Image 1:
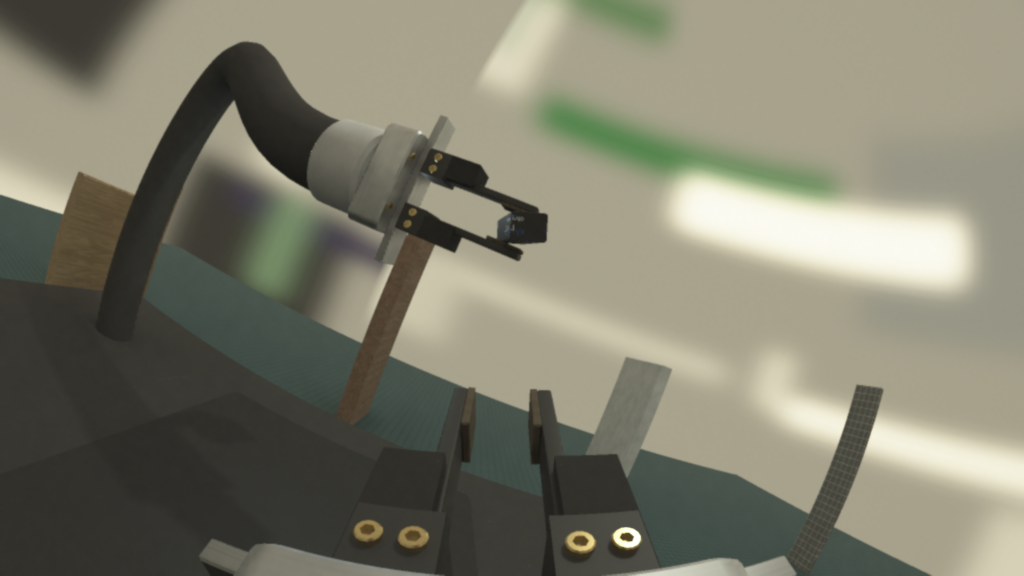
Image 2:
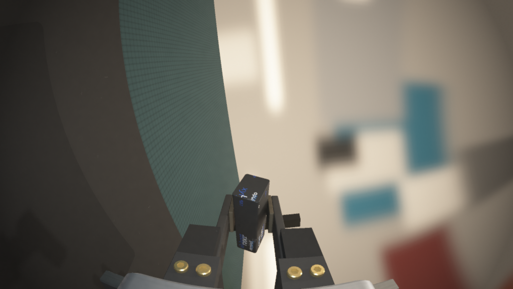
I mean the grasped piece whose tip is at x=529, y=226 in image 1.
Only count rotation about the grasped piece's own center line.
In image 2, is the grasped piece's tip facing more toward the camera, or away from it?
away

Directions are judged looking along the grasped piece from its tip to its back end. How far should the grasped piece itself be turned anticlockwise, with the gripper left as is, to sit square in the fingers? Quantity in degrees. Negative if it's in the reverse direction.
-21
